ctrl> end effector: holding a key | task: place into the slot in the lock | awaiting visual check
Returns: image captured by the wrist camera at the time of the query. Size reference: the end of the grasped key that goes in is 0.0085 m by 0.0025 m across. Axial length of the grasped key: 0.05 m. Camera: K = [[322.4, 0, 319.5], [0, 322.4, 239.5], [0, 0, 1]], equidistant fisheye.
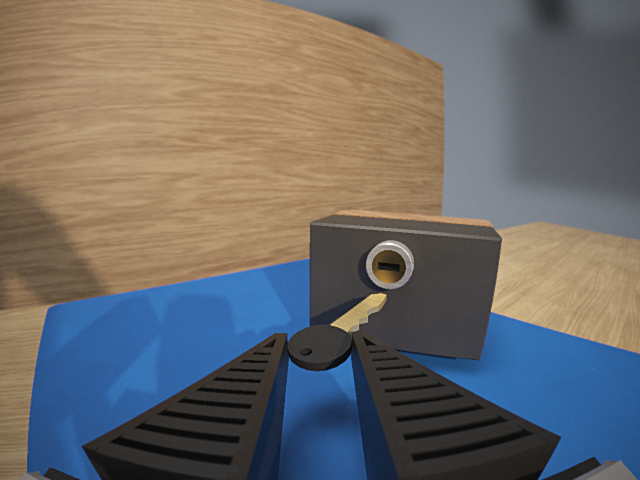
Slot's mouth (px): (388, 266)
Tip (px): (383, 296)
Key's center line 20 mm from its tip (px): (355, 319)
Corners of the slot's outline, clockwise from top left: (378, 262), (399, 264), (399, 271), (377, 269)
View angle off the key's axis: 42°
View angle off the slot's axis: 18°
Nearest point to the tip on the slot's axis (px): (386, 270)
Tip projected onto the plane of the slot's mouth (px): (386, 292)
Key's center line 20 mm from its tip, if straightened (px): (372, 315)
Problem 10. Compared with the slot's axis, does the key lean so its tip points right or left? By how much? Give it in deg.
20° right
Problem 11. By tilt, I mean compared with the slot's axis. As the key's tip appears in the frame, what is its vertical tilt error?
Tip tilted up
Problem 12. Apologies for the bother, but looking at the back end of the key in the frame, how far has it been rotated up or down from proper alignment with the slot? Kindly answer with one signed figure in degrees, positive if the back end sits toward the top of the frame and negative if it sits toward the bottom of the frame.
-9°
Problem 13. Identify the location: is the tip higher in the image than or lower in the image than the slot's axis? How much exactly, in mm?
11 mm lower
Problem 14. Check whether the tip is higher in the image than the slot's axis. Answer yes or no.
No
